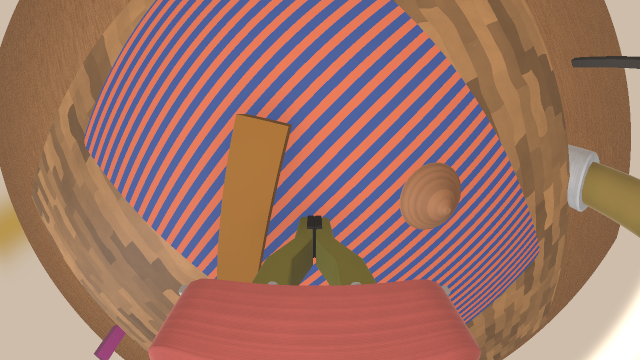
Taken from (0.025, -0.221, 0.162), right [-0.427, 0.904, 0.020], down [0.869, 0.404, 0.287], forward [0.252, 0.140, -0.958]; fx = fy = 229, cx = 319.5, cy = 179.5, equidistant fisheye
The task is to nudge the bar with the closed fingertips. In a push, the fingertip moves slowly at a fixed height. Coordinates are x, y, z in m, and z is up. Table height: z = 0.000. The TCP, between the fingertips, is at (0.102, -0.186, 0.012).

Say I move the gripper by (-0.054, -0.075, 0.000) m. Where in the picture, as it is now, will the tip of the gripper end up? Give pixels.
(246, 121)

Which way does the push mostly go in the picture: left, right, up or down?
up

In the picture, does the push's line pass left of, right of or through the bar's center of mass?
Right of it

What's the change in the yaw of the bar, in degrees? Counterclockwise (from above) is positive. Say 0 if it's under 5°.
25

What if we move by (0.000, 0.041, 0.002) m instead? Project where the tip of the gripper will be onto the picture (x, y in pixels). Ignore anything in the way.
(361, 250)

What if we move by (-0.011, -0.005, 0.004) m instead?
(314, 218)

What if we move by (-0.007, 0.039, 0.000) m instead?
(363, 240)
